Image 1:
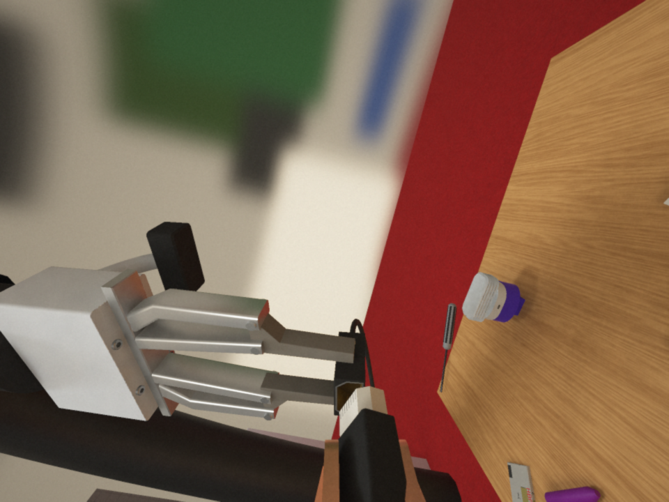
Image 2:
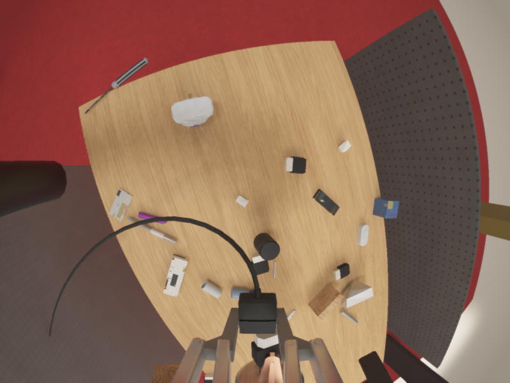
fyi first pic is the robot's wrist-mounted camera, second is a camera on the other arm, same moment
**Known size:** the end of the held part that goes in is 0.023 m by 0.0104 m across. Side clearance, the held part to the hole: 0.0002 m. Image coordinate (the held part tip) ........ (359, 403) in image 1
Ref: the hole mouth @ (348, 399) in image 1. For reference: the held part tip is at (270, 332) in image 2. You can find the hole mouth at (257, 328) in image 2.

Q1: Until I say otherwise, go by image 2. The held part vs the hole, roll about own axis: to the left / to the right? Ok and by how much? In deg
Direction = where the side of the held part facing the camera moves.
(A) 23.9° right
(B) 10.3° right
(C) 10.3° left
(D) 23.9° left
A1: A

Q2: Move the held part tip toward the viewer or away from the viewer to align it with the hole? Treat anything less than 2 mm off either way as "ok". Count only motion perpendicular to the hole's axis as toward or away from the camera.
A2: Toward

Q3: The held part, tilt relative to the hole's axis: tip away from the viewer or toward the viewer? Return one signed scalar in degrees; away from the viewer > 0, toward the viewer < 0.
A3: -5.1

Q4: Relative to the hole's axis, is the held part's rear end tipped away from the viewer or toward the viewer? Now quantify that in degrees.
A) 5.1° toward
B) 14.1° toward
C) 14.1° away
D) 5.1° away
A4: D

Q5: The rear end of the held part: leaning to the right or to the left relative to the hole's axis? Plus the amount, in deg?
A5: Right, 0.5°

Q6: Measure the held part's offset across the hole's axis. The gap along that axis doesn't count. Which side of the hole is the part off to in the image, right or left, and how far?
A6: Right, 10 mm

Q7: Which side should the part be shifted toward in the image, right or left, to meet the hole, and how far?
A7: Left, 10 mm

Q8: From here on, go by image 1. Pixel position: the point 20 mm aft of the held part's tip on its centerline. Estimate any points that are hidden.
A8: (363, 457)

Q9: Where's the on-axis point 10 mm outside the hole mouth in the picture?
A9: (347, 421)

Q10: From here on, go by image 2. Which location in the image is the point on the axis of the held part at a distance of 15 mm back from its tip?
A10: (269, 344)

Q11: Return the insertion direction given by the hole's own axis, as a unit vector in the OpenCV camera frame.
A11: [0.00, -1.00, -0.05]

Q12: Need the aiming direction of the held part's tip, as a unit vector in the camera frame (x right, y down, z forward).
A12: [-0.01, -0.99, -0.13]

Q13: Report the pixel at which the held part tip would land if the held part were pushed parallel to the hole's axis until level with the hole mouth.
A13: (270, 325)

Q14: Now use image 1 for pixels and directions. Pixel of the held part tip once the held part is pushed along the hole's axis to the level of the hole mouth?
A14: (359, 386)
